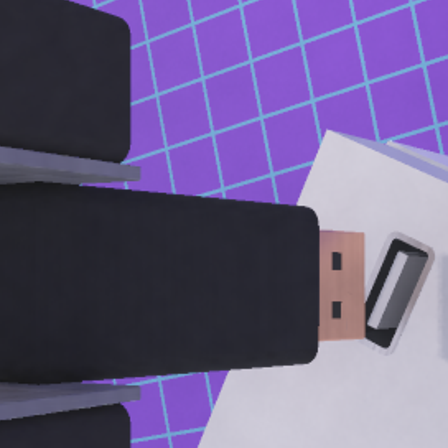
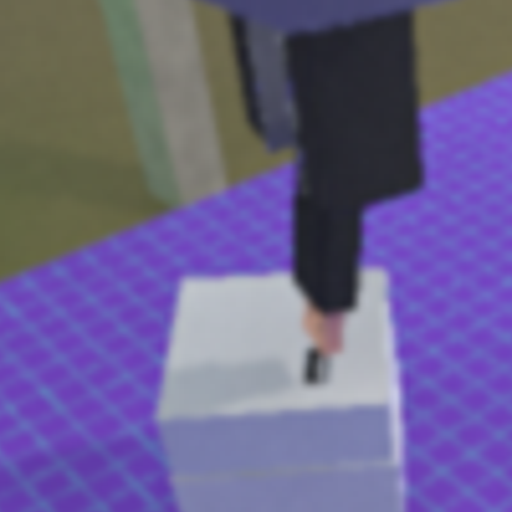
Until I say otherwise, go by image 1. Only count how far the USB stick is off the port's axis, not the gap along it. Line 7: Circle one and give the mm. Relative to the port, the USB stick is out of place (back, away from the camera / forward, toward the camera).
Back, away from the camera, 2 mm
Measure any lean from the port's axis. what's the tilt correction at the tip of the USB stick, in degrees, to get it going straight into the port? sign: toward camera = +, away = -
-9°
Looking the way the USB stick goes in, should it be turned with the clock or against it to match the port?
With it
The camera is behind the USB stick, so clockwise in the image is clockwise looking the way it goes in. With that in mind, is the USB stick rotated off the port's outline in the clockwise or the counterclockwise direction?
It's rotated off in the counterclockwise direction.
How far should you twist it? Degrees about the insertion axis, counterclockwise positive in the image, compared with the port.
-25
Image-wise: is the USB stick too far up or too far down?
Too far up
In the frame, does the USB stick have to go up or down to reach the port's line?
It has to go down in the frame.
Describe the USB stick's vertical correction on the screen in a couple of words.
Move it down
